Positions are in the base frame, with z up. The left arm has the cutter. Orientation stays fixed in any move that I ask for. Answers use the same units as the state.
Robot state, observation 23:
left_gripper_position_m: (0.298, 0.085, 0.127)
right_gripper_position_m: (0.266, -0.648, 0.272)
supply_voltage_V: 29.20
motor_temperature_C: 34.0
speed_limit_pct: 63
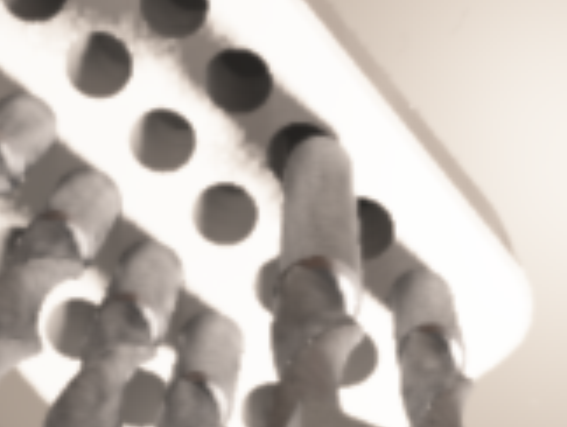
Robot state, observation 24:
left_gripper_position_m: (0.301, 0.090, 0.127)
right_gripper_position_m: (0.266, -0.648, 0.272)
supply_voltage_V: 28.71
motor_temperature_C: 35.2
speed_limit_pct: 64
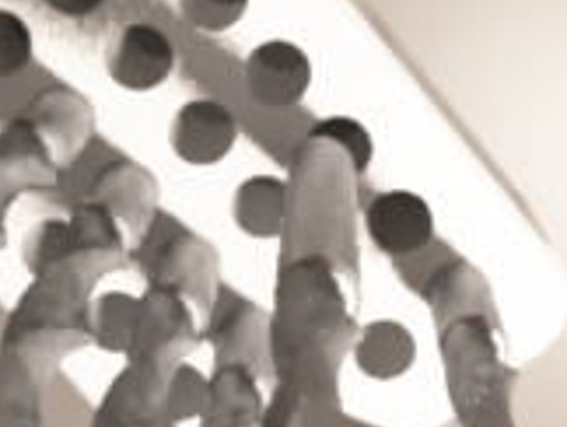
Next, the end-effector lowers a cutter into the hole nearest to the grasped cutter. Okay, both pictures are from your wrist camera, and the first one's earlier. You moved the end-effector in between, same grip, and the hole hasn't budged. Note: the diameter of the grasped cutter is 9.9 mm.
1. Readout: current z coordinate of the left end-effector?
0.127 m
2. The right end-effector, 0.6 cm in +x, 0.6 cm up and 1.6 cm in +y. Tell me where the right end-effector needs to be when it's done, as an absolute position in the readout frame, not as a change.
(0.272, -0.632, 0.278)
